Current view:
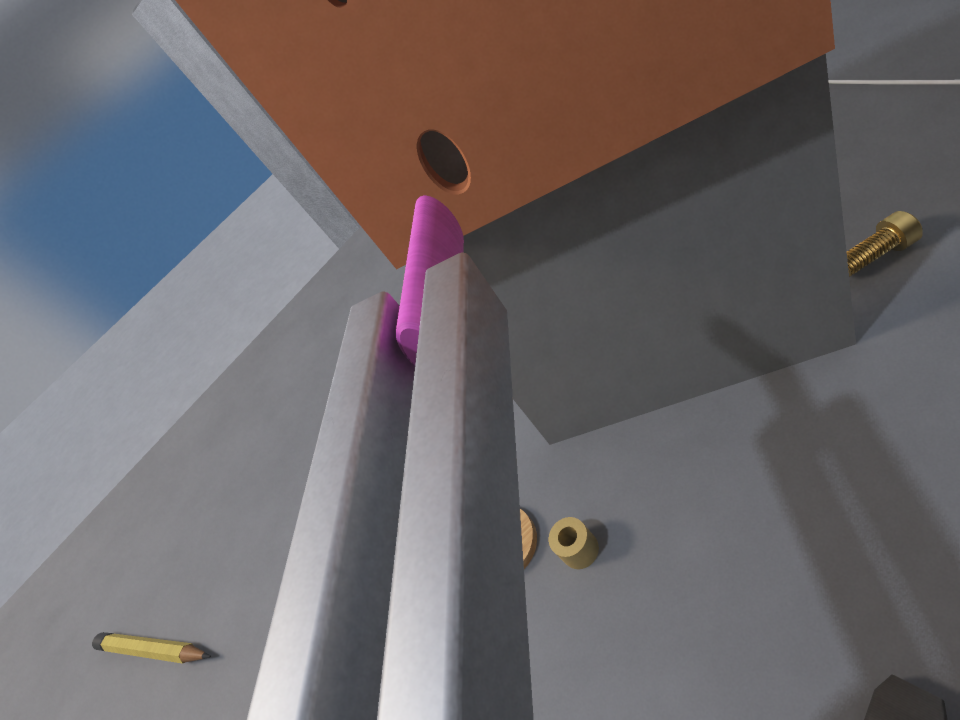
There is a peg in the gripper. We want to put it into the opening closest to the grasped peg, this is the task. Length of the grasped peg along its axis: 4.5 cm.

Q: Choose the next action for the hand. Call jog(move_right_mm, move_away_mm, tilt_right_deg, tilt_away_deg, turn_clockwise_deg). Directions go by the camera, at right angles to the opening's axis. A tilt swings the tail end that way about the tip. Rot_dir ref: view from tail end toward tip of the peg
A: jog(-0.3, 0.5, 0, 0, 0)
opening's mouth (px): x=444, y=163
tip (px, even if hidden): x=440, y=223
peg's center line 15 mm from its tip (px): x=437, y=259
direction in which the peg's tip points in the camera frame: [-0.01, -0.71, 0.71]
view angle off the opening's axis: 25.2°
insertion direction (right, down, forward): [-0.01, -0.71, 0.71]
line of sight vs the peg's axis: 31.1°
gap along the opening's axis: 32.7 mm
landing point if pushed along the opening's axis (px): x=445, y=161
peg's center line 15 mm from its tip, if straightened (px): x=437, y=259
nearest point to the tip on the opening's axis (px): x=438, y=224
